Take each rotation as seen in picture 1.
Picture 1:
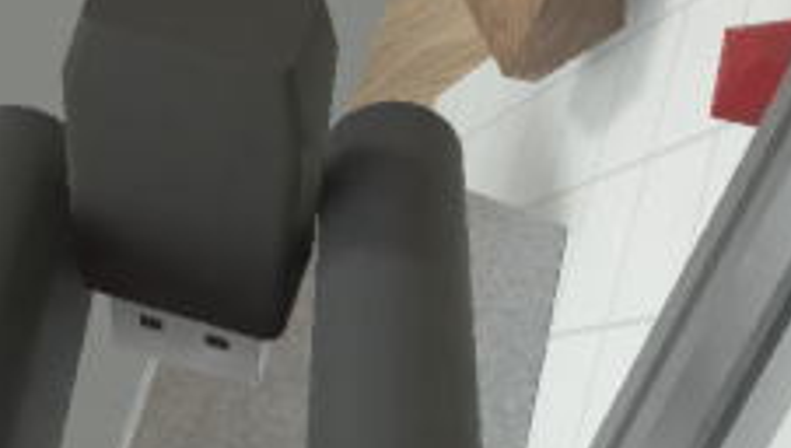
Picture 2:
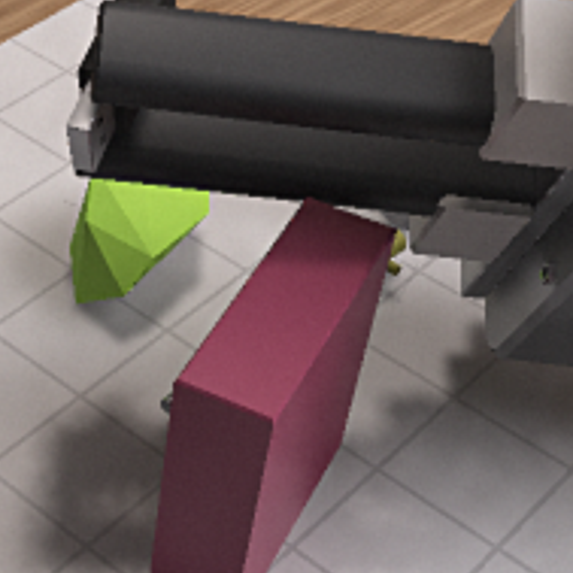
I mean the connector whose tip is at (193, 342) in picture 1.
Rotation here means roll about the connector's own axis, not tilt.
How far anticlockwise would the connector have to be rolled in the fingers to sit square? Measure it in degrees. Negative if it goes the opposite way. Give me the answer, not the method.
15
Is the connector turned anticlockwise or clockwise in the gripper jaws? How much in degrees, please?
15° clockwise
